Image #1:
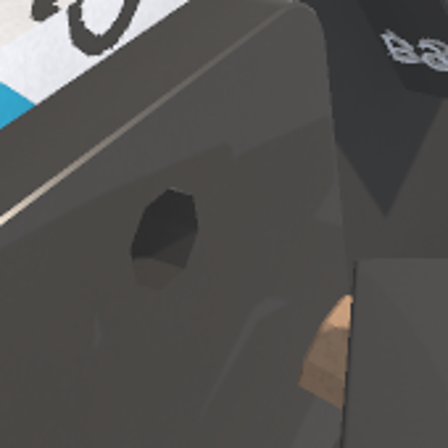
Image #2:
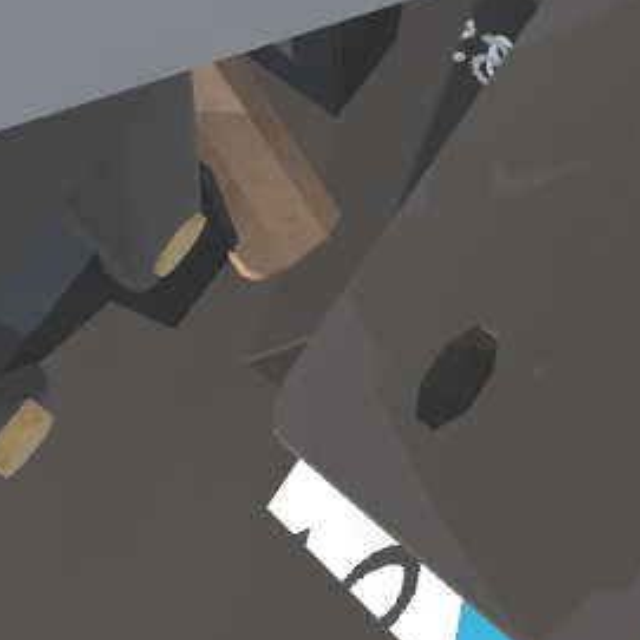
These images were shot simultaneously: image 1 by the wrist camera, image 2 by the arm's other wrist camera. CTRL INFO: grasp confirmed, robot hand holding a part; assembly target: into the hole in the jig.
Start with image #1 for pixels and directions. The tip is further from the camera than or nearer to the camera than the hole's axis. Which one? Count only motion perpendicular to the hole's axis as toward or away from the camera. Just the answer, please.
Nearer

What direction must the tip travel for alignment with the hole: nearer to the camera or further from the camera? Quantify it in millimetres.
4 mm further

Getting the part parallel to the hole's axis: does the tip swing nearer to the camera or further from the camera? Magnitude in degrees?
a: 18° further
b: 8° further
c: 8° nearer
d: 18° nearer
a

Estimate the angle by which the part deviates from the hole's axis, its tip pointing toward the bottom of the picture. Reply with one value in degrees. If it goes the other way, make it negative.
-11

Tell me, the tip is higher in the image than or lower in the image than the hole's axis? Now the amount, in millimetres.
5 mm lower

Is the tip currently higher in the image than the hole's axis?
No
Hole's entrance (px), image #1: (165, 239)
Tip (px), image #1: (323, 338)
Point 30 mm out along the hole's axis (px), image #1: (412, 314)
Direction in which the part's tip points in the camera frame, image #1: [-0.88, -0.45, 0.16]
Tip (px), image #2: (293, 248)
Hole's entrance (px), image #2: (456, 376)
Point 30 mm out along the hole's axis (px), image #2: (214, 201)
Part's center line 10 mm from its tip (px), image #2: (232, 154)
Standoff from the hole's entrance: 24 mm
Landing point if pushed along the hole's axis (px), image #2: (487, 389)
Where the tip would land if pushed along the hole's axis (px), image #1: (128, 275)
